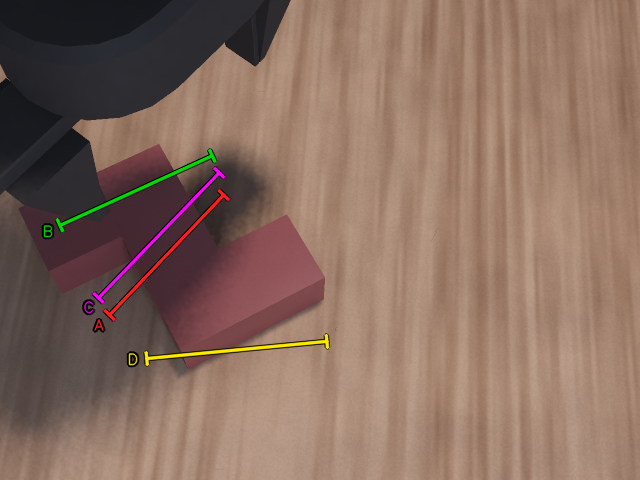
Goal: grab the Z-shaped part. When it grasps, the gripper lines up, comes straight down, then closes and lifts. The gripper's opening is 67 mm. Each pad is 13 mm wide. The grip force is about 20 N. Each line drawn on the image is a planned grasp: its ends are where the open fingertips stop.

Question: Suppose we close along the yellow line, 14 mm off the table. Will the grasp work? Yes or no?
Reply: No
